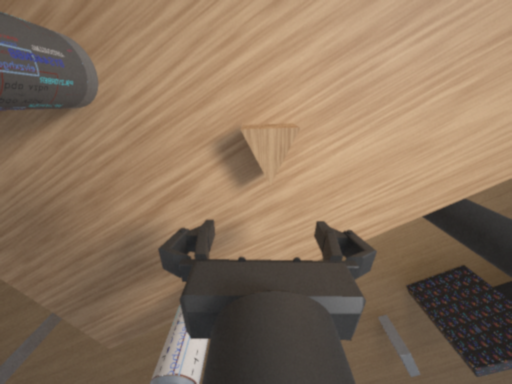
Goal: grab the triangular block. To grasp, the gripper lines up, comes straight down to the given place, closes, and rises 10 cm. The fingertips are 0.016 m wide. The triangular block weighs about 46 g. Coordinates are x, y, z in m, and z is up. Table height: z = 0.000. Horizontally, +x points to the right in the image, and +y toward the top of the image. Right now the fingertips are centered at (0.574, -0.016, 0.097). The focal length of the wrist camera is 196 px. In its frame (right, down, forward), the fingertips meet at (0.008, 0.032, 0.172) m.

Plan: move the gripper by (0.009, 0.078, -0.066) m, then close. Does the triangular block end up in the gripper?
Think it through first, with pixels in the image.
Open fingertips: (229, 126) and (315, 127)
Their height above the table: 0.031 m
Way in: clear.
The fingers overlap it by 0.014 m from their tips.
Width at the pads: 0.057 m
Once gripped, the pads press on it head-on.
Weight: about 46 g
Center of mass: (269, 144), 0.018 m horizontally from the middle of where it's gripped
The pads can hold that.
Answer: Yes.

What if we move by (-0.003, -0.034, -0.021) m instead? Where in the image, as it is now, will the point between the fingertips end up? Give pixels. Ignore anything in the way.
(260, 243)

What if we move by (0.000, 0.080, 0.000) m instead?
(267, 134)

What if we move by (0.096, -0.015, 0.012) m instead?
(377, 250)

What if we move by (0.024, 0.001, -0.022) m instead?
(288, 214)
